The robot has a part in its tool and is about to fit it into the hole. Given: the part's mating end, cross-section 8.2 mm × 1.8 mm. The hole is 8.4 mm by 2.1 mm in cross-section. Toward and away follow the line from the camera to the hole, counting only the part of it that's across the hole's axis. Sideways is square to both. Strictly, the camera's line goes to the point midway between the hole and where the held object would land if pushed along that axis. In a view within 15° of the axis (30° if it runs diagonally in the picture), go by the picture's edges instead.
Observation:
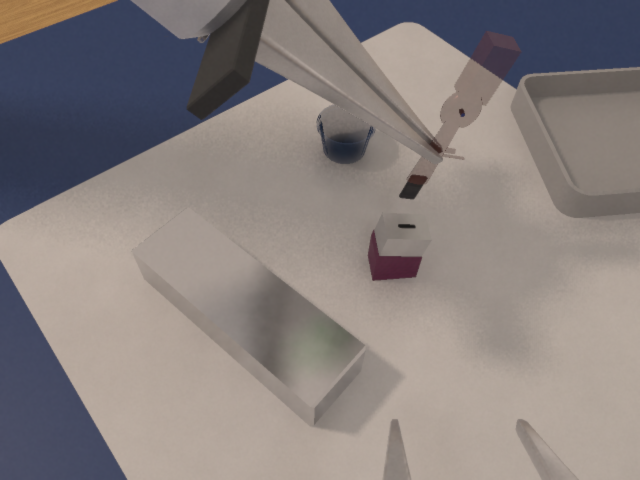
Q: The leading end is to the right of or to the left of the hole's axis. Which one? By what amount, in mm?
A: left, 6.3 mm

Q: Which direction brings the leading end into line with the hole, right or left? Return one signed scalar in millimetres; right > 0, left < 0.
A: 6.3

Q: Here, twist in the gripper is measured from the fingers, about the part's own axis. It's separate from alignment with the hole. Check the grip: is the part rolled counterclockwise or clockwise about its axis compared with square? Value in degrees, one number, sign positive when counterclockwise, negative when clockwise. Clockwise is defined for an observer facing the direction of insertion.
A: 11

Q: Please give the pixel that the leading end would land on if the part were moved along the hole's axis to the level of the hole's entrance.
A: (401,207)

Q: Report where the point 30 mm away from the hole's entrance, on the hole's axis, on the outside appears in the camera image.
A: (429,184)

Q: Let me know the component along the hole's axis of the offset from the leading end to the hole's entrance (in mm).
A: 7.5 mm

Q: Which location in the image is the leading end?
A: (406,197)

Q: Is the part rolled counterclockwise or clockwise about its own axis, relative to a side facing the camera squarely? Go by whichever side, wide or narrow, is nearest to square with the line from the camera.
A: counterclockwise

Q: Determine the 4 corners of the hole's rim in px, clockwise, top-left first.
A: (398,224), (414,224), (415,228), (398,227)

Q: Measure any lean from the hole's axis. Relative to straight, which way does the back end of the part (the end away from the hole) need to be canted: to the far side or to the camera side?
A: Camera side

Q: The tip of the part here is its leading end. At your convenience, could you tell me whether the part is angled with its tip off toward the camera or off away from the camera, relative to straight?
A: Toward

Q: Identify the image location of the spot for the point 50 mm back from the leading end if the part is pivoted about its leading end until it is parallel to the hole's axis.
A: (446,117)

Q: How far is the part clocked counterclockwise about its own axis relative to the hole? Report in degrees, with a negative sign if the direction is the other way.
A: 0

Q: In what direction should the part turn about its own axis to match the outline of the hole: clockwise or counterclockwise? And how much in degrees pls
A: 0 degrees

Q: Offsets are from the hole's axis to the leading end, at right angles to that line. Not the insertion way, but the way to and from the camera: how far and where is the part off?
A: 9.2 mm too far from the camera

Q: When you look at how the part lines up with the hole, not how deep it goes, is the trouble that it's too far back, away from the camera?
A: Yes

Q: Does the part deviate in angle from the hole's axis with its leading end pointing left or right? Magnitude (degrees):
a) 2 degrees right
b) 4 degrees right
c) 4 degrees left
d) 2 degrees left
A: c

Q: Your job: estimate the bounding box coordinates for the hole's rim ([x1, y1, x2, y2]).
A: [398, 224, 415, 228]

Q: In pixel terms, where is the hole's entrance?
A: (406,226)
